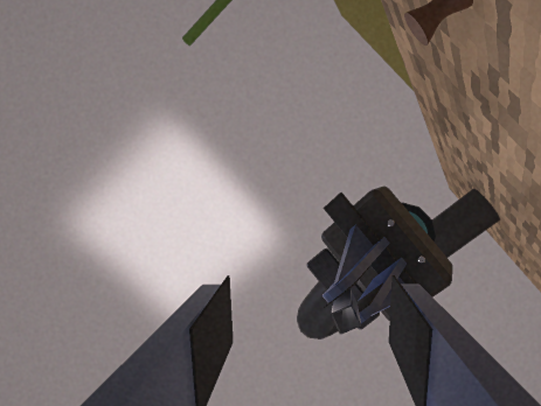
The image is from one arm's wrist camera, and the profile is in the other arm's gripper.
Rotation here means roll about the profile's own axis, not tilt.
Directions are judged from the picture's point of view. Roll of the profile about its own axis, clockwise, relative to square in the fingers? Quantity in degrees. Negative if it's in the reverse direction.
15.0
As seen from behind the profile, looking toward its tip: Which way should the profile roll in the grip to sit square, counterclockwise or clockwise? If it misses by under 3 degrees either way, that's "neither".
Clockwise
